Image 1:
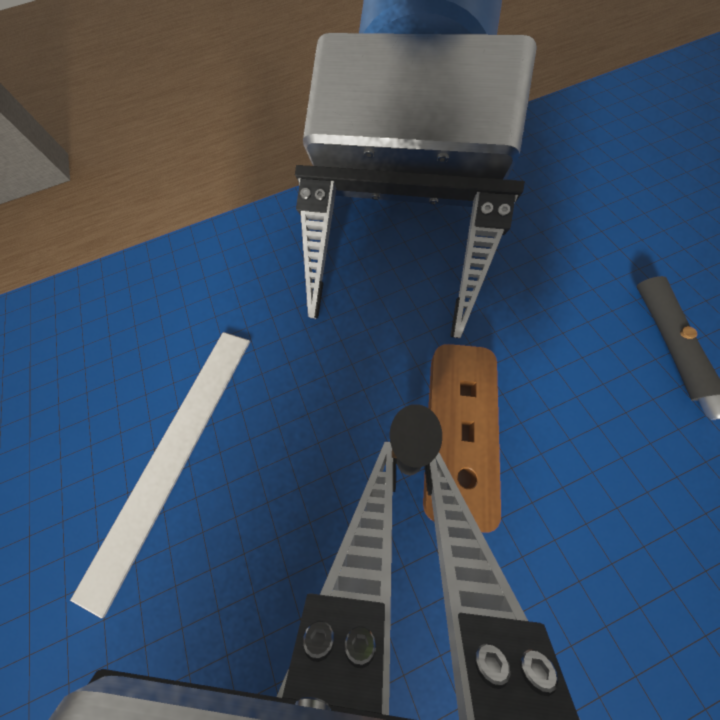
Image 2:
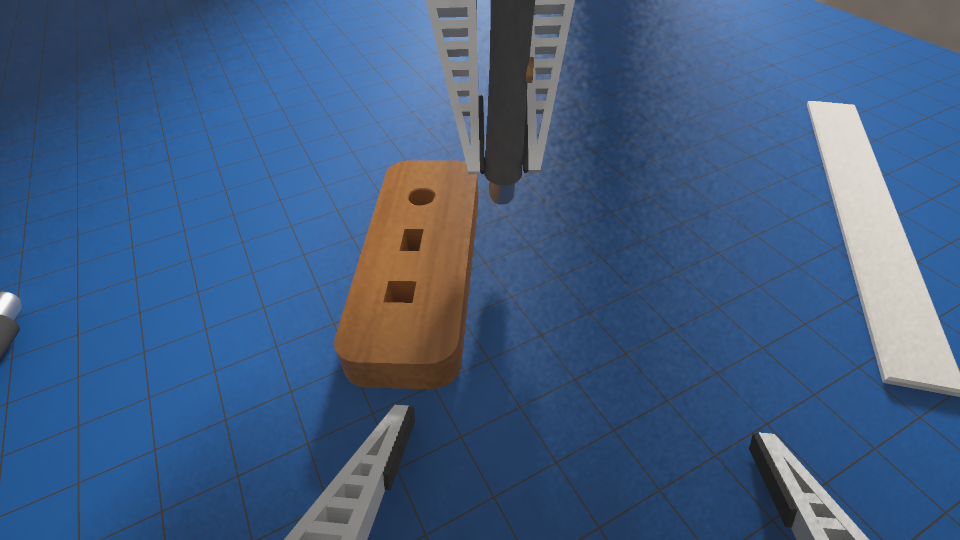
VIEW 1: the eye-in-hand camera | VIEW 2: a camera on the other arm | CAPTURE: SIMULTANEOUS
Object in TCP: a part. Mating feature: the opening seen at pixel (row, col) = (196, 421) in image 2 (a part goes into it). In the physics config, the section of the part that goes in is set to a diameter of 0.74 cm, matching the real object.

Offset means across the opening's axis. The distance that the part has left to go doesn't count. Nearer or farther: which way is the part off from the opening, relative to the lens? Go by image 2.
Nearer

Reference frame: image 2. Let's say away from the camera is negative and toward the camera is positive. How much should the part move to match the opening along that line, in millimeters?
-7.2 mm

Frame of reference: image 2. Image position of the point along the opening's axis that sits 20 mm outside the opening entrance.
(412, 137)

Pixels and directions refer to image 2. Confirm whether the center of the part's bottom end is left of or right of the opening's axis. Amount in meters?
right, 0.0232 m

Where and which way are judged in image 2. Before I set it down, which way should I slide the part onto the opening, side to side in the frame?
Left

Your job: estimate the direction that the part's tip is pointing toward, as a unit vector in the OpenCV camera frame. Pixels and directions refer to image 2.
[-0.03, 0.70, 0.71]

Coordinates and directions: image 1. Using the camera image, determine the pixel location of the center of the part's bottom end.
(409, 459)

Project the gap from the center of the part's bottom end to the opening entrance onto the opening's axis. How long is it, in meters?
0.0026 m

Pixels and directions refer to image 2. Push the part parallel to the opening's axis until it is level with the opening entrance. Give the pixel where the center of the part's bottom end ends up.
(501, 205)

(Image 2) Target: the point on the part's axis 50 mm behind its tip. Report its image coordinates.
(511, 18)

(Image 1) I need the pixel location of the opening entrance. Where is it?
(467, 478)

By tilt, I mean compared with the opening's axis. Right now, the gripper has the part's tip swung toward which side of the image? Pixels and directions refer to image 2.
Left

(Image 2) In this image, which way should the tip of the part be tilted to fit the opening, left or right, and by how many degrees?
Right, 3 degrees

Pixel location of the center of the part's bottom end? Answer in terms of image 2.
(501, 198)

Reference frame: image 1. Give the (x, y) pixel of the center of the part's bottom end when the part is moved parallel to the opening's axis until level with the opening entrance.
(408, 460)

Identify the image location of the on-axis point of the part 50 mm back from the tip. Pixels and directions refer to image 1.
(412, 445)

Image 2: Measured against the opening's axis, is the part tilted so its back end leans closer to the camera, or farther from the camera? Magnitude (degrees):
0°

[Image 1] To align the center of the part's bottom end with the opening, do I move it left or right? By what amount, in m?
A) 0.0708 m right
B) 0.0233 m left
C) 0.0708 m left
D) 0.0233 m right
D

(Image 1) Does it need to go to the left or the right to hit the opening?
right
